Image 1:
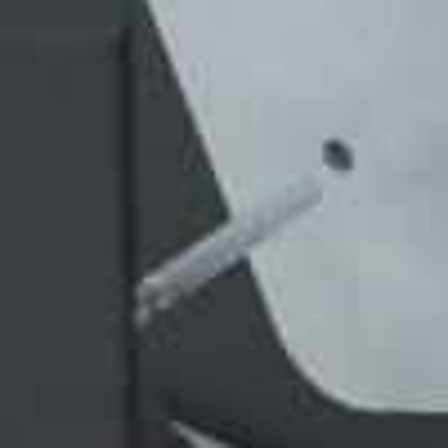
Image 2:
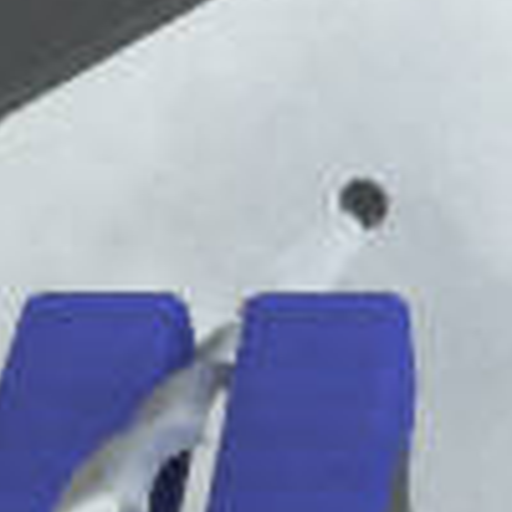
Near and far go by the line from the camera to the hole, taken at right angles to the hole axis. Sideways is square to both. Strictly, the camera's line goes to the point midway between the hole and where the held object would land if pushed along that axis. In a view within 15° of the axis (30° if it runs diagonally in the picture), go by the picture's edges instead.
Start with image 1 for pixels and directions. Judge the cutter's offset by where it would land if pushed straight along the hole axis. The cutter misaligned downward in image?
Yes
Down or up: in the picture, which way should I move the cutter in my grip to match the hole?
up
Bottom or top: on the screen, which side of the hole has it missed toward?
bottom
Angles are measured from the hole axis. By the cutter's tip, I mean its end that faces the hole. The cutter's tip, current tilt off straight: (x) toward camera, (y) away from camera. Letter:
x
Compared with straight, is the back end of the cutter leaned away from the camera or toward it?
Away from the camera
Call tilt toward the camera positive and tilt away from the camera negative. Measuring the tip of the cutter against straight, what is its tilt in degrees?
+2°
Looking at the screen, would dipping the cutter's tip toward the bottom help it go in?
Yes
